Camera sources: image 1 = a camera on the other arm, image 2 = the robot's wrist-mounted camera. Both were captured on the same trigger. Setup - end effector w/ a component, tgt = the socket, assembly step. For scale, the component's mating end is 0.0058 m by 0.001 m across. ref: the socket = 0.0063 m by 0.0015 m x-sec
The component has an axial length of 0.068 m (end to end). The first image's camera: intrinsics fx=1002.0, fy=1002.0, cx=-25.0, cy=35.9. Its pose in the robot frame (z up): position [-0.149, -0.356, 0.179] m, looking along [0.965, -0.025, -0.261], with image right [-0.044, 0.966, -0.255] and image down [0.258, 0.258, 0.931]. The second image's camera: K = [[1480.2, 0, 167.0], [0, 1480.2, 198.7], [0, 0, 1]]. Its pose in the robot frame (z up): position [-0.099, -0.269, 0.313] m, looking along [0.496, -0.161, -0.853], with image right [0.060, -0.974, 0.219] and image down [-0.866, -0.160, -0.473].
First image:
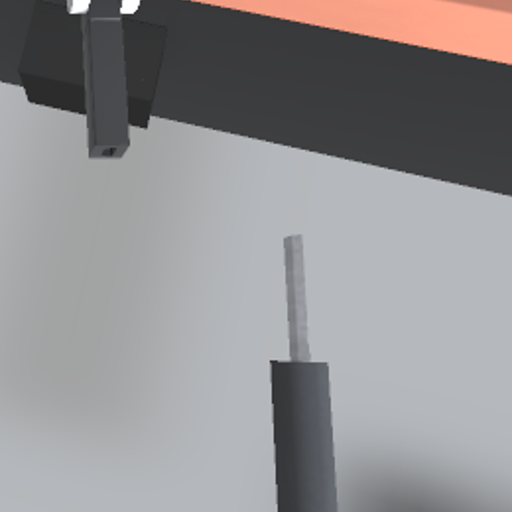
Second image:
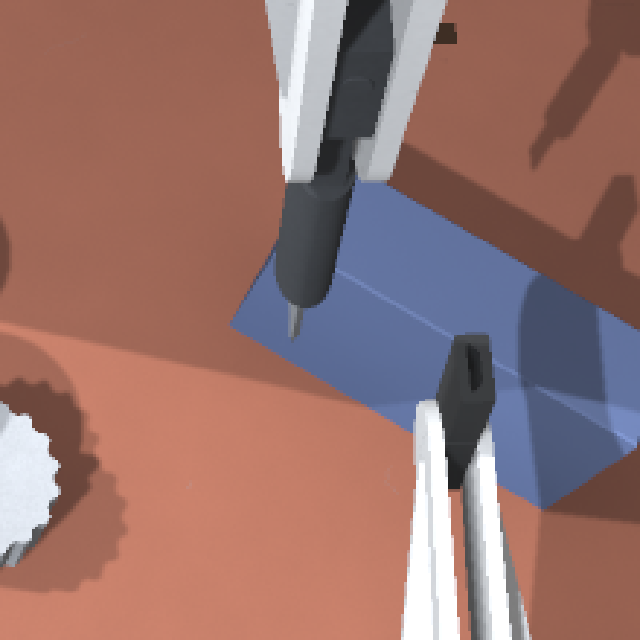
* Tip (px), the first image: [291, 236]
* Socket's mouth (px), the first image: [108, 152]
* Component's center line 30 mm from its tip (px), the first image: [306, 500]
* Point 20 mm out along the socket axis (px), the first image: [117, 317]
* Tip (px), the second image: [293, 321]
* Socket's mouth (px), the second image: [475, 367]
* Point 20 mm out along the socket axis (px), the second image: [498, 302]
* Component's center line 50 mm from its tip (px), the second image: [335, 99]
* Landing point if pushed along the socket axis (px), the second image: [291, 354]
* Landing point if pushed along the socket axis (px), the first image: [282, 152]
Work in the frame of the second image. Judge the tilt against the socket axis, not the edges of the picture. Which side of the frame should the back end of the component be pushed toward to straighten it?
Left
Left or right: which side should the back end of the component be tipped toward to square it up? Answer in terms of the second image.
Left
